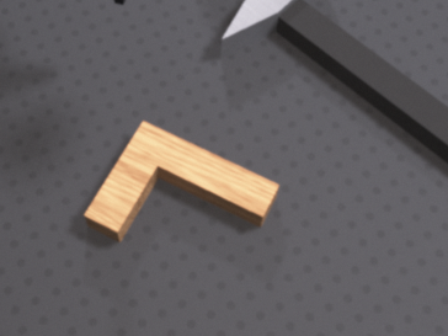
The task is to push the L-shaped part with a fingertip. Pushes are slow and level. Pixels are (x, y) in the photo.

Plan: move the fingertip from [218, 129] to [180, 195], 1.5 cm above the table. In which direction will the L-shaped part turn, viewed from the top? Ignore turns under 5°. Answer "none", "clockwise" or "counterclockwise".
clockwise
